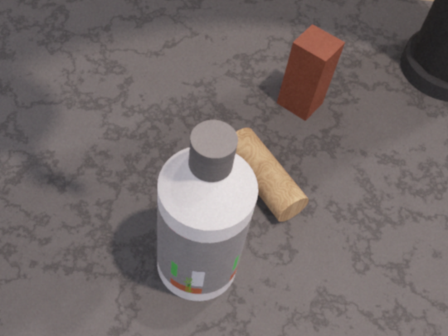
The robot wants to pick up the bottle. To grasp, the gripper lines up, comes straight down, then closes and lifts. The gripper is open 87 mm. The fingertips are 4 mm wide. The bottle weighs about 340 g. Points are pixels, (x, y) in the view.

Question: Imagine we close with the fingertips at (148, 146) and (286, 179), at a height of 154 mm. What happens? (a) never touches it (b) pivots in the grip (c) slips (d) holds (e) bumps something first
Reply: d
